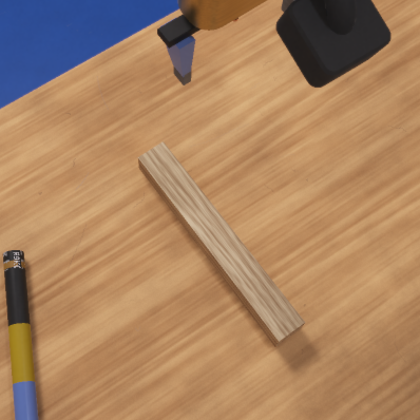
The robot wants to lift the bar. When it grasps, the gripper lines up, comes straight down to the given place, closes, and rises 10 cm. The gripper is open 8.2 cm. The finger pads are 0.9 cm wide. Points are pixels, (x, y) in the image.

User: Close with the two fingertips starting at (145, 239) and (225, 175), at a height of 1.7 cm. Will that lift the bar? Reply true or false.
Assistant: true
